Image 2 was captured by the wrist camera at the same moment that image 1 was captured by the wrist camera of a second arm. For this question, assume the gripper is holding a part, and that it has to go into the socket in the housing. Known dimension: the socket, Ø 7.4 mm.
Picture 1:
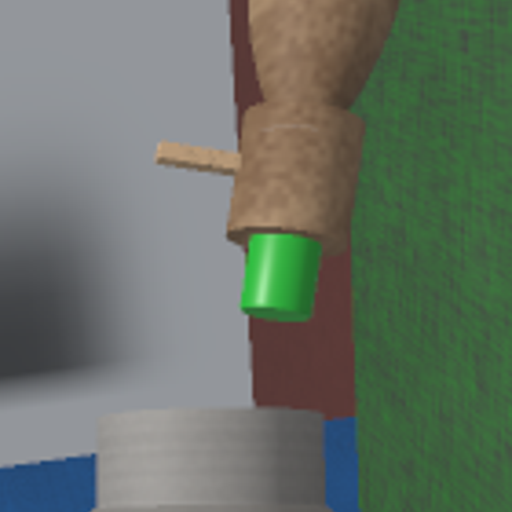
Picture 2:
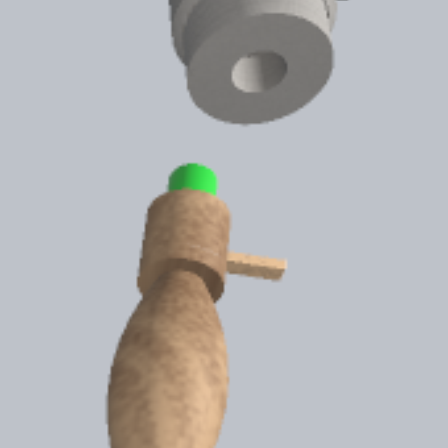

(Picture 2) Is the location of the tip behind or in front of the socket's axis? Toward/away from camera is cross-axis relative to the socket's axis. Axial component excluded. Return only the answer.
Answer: Behind
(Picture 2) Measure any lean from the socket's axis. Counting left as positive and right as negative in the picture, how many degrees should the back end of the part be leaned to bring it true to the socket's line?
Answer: -8.7°
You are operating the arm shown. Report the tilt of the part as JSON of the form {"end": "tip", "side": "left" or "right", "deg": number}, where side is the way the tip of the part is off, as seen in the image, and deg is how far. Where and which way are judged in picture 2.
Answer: {"end": "tip", "side": "right", "deg": 8.7}
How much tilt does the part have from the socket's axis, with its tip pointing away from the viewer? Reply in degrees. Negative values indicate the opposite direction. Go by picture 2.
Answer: 2.8
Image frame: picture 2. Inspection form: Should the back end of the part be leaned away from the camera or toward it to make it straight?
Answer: The back end should be leaned 2.8° away from the camera.
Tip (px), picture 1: (275, 314)
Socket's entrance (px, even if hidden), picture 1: (209, 417)
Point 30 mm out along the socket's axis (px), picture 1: (206, 75)
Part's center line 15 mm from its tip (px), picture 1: (299, 157)
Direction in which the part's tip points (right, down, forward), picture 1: [-0.15, 0.99, -0.02]
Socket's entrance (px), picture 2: (259, 72)
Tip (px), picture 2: (193, 180)
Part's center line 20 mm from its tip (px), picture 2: (179, 295)
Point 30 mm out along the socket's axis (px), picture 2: (282, 248)
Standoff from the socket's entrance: 11 mm
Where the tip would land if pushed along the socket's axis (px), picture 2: (188, 123)
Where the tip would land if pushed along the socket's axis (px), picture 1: (276, 426)
